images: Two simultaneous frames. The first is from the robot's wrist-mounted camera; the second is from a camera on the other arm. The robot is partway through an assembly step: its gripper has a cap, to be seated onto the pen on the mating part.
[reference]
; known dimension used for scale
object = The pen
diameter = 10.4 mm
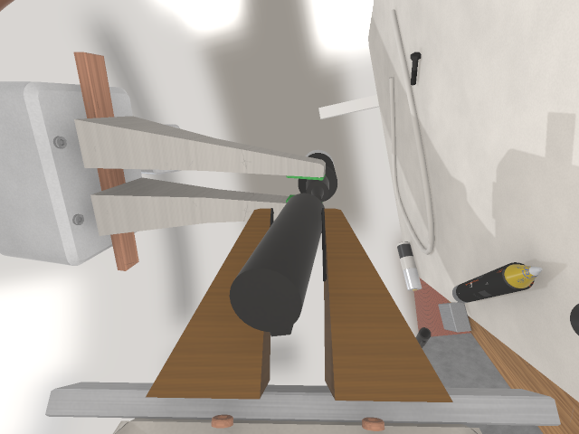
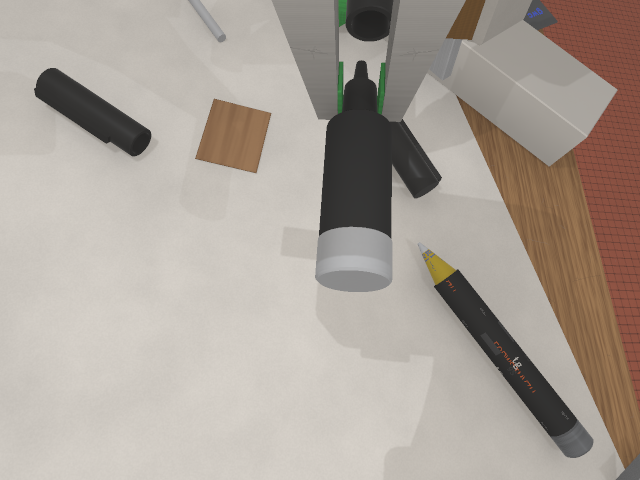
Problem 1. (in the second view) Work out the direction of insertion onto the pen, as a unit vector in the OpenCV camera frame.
[-0.06, 0.92, -0.38]
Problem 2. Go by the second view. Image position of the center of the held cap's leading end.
(370, 25)
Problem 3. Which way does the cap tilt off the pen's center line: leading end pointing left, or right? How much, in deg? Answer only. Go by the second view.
0°
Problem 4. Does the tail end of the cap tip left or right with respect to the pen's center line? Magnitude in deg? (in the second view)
0°
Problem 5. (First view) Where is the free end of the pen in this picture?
(317, 198)
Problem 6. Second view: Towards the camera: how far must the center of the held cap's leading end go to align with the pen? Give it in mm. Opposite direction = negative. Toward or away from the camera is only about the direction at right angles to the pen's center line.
-4.2
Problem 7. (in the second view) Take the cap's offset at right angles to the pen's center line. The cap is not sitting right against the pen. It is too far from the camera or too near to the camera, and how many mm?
Too near to the camera, by 4.2 mm.
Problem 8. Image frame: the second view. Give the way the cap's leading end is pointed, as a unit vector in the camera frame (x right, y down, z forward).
[-0.06, 0.96, -0.28]
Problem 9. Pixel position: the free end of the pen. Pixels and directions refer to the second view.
(361, 64)
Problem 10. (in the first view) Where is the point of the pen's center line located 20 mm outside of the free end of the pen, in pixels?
(317, 216)
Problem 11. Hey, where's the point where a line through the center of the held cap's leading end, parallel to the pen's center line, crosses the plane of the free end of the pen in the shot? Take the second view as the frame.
(369, 53)
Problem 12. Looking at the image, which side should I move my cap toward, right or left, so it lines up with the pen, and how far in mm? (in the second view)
Left, 2.2 mm
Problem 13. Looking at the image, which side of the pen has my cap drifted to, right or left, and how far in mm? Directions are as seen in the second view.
Right, 2.2 mm
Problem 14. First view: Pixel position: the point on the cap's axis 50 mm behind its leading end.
(268, 293)
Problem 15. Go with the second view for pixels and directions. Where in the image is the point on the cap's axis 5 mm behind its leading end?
(370, 11)
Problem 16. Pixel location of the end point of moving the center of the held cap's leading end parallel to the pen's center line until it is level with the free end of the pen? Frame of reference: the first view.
(306, 203)
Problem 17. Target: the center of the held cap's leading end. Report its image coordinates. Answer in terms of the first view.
(304, 212)
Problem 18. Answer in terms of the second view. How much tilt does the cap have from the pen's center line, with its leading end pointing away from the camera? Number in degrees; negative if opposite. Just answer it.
6
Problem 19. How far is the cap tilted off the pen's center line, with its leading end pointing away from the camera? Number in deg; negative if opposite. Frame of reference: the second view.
6
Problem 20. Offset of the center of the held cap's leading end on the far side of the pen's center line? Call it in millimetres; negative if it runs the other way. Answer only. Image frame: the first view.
2.2
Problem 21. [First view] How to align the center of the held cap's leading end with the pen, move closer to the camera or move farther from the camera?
closer
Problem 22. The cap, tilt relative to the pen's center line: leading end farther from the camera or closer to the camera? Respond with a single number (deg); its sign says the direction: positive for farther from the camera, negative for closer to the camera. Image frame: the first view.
0
